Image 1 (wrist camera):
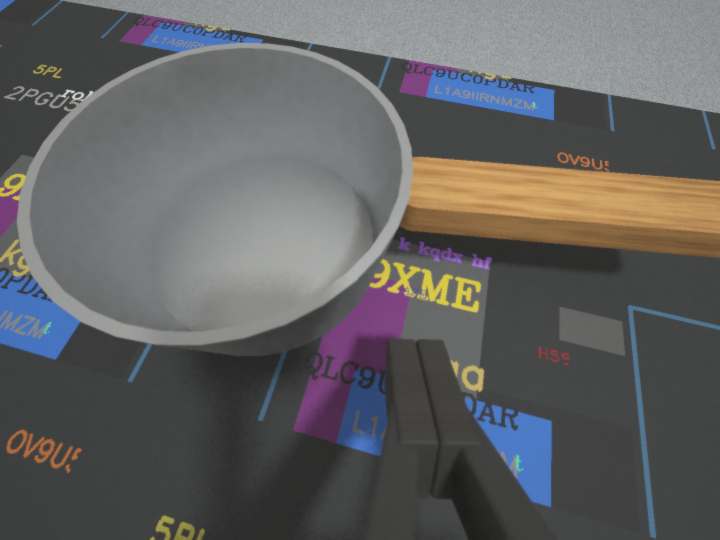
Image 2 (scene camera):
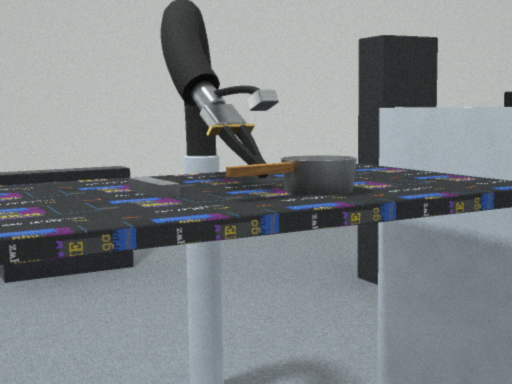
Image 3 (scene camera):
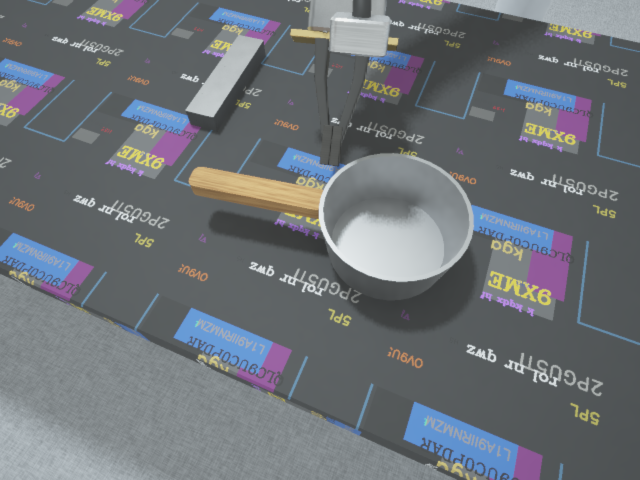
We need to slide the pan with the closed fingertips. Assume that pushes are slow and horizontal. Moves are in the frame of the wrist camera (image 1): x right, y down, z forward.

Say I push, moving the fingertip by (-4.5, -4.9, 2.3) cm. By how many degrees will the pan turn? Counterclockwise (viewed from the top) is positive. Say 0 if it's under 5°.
0
